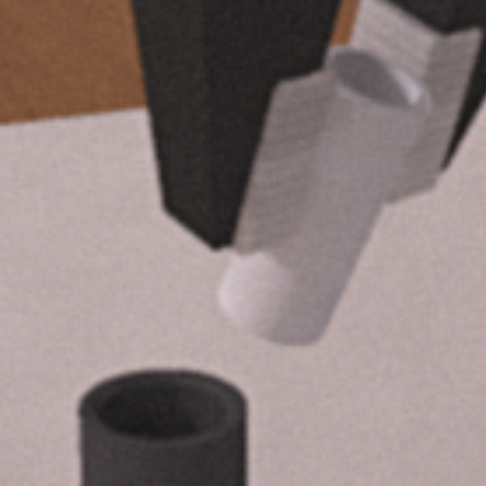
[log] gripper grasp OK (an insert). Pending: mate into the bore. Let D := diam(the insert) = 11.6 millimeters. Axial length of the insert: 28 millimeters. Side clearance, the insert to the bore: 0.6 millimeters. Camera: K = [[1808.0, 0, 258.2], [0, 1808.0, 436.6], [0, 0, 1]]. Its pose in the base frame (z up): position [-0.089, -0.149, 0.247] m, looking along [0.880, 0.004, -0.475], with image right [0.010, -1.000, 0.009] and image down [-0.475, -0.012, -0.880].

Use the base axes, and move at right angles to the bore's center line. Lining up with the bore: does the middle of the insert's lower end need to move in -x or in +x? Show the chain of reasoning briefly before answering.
Move right ≈ -11.0 mm, along [0.03, -1.00, 0.00]
Move away from the camera ≈ -9.1 mm, along [1.00, 0.03, 0.00]
x: -11.0 × 0.03 + -9.1 × 1.0 = -9.4 mm
Final answer: -x
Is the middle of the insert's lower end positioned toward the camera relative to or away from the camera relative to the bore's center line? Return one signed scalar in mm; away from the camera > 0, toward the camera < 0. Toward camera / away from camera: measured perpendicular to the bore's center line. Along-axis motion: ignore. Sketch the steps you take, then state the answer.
Bottom at (272, 309), bore at (163, 405)
Gap along the axis ≈ 6.2 mm
Pushed straight in, it lands at (272, 364)
Its miss has a component of 40.6 px away from the camera
Scale that way ≈ 4.47 px/mm
Offset = 40.6 / 4.47 = 9.1 mm
Final answer: +9.1
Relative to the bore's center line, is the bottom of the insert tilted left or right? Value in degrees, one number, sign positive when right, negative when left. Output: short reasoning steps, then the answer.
Bottom at (272, 309)
20 mm back along its center line: (344, 146)
If it were straight, that would be at (275, 119)
The difference has a component of 67.9 px right
At about 10.47 px/mm, that's 67.9 / 10.47 = 6.5 mm
Its tail end leans asin(6.5 / 20) = 19° that way, so its bottom points left
Final answer: -19
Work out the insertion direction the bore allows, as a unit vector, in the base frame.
[0.00, 0.00, -1.00]
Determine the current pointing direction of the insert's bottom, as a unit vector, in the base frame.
[0.17, 0.33, -0.93]
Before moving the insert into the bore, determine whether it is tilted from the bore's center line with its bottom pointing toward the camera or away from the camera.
Away
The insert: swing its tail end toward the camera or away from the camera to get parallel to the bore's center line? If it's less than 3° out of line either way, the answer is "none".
Away
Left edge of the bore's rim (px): (98, 405)
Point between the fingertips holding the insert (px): (309, 197)
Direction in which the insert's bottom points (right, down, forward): [-0.34, 0.73, 0.59]
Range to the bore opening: 17.8 cm
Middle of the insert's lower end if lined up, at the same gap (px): (162, 348)
